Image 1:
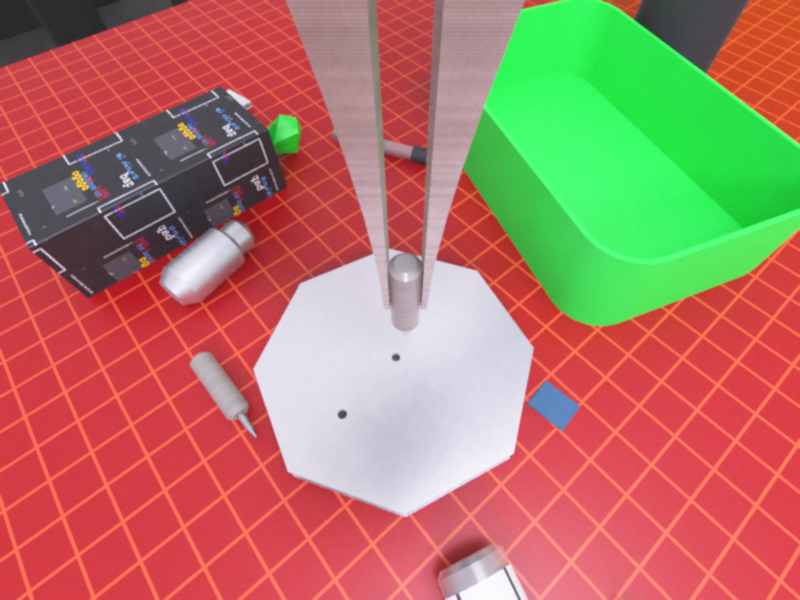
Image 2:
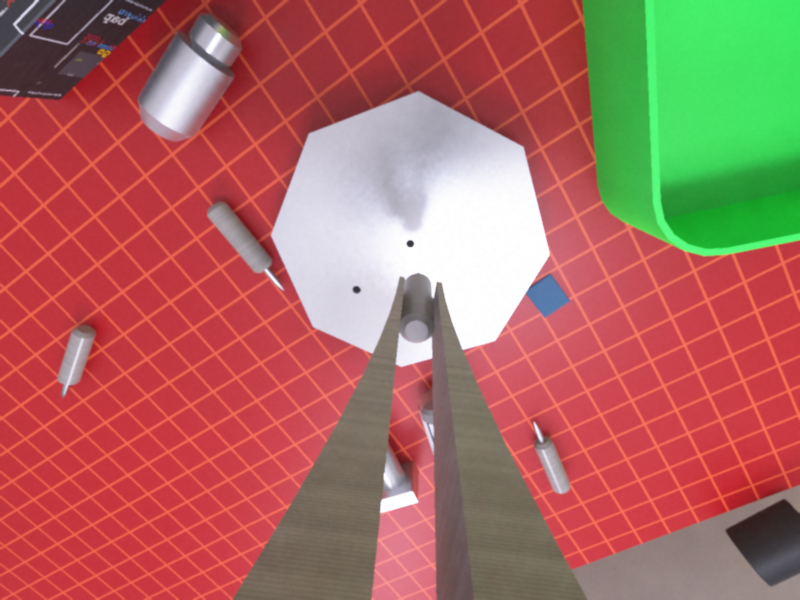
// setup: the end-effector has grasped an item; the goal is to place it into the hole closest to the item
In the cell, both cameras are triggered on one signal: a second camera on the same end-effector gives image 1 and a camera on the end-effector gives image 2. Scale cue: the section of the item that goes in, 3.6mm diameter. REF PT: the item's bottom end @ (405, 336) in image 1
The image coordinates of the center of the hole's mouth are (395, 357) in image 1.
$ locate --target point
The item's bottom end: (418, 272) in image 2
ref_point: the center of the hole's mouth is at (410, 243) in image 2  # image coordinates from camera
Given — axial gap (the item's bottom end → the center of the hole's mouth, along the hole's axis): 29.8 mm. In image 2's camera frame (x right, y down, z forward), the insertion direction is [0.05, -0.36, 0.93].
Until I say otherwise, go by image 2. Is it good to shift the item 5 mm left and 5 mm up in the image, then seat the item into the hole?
Yes. It's already straight, so go ahead.

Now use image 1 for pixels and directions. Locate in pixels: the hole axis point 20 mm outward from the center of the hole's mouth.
(394, 338)

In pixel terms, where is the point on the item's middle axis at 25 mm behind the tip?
(405, 307)

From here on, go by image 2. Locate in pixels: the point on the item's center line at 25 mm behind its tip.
(417, 295)

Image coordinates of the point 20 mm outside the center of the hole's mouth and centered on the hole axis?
(408, 255)

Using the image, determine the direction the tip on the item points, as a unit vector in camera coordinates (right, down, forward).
[0.04, -0.39, 0.92]

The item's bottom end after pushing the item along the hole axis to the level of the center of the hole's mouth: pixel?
(419, 253)

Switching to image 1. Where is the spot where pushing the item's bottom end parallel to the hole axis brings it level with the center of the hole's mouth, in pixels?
(406, 365)

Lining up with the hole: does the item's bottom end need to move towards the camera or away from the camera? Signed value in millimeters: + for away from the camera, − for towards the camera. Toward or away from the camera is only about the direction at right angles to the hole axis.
4

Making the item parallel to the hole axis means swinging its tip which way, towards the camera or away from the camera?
towards

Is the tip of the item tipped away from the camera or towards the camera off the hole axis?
away
